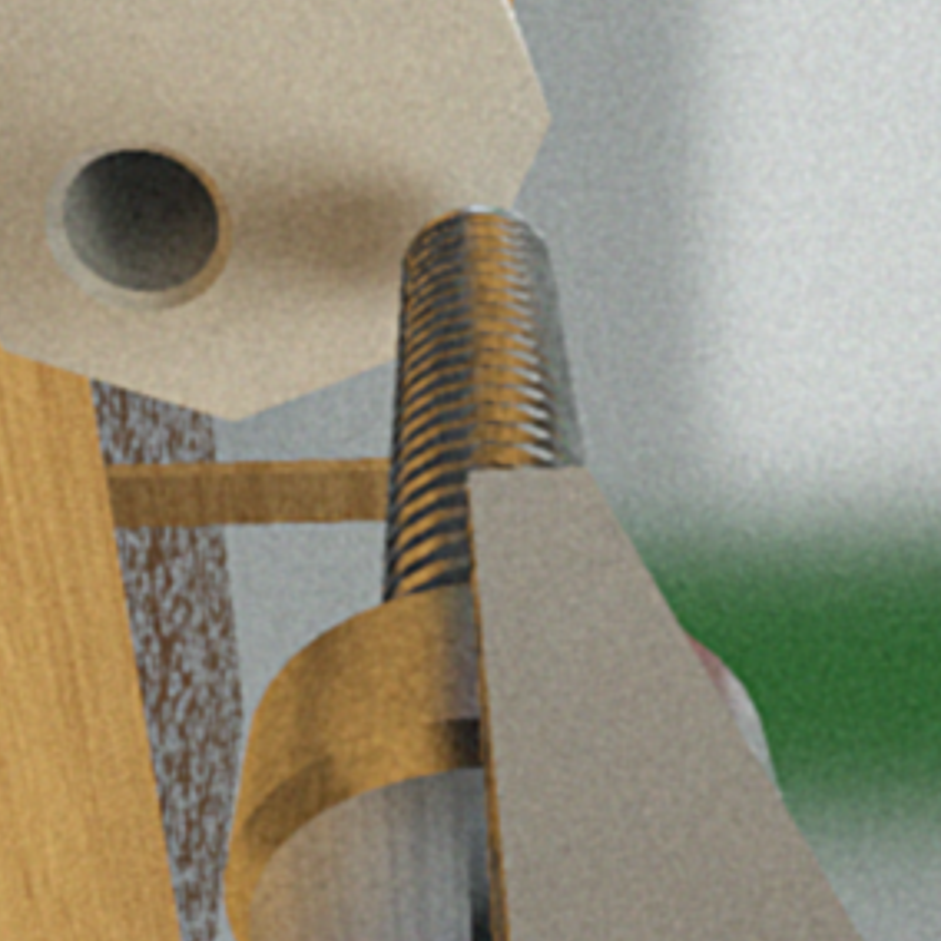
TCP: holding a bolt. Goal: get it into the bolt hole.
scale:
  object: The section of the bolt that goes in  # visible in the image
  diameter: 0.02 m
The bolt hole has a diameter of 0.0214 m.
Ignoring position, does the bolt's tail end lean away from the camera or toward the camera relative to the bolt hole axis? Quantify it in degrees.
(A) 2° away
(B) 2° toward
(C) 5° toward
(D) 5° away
A
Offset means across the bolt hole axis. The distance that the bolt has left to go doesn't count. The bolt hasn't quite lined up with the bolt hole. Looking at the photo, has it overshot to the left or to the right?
It has overshot to the right.
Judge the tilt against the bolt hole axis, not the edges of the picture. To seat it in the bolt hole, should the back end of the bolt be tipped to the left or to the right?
right
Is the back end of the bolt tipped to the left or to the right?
left
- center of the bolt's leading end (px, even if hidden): (476, 270)
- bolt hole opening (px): (138, 229)
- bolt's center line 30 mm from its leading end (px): (482, 400)
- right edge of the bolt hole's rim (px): (217, 237)
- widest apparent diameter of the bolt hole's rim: 161 px
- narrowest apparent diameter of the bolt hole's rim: 141 px
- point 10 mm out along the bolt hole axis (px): (126, 262)
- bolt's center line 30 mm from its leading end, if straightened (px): (497, 395)
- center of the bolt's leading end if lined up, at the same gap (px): (127, 258)
